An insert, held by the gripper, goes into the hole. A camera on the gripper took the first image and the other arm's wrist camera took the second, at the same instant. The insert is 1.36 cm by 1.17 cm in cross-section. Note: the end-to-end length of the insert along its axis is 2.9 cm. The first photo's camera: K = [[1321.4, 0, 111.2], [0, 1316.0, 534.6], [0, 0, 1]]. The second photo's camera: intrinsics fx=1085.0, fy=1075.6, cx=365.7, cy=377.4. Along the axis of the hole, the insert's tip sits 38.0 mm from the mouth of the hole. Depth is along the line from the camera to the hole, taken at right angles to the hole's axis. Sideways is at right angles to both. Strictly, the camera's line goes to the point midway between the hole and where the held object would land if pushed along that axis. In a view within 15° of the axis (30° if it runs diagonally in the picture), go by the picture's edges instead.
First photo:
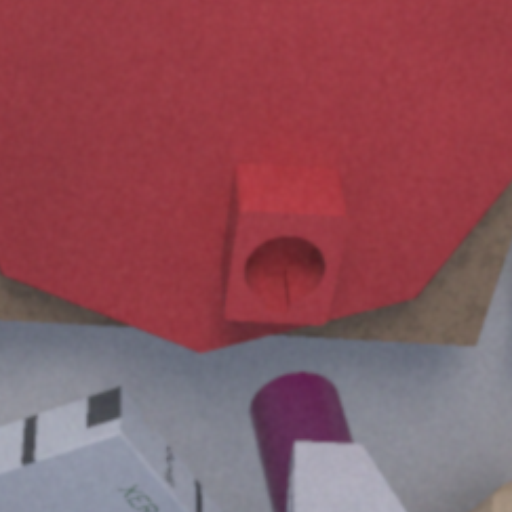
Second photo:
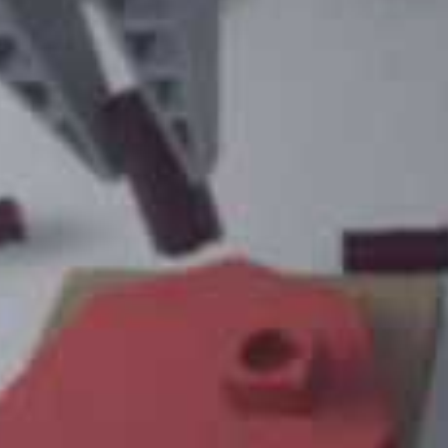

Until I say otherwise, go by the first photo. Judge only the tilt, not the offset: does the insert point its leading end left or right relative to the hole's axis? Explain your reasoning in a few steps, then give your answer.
Leading end at (294, 406)
10 mm back along its center line: (308, 460)
If it were straight, that would be at (300, 460)
The difference has a component of 8.0 px right
At about 8.19 px/mm, that's 8.0 / 8.19 = 1.0 mm
Its back end leans asin(1.0 / 10) = 6° that way, so its leading end points left
Final answer: Left

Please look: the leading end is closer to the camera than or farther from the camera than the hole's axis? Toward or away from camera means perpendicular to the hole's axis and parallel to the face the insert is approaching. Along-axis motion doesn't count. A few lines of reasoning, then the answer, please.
The first photo: leading end at (294, 406), hole at (284, 270)
The second photo: leading end at (182, 237), hole at (266, 351)
Let g be the gap along the axis, d the offset away from the first photo's camera, and s the offset to the right in the first photo
s ≈ -1.1 mm
In the first photo it looks 17.3 mm out along the axis: 0.59 g + 0.81 d = 17.3
In the second photo it looks 25.5 mm out along the axis: 0.66 g - 0.21 d + 0.72 s = 25.5
Solving: g = 37.9 mm, d = -6.2 mm
Final answer: Closer

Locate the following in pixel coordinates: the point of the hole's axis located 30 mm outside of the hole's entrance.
(301, 400)

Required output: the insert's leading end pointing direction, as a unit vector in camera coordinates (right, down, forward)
[-0.09, -0.74, 0.67]

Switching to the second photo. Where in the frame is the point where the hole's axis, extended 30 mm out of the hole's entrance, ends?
(227, 256)

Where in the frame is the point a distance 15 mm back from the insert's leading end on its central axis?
(159, 172)

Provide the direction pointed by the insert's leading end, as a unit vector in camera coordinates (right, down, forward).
[0.15, 0.67, 0.73]

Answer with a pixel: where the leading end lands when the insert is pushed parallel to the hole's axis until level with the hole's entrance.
(237, 359)

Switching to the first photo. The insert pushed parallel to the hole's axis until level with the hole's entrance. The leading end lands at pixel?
(272, 236)

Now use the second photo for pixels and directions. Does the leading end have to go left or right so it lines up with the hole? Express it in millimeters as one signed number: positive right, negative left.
+6.3

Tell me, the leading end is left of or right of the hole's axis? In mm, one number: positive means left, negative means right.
+6.3
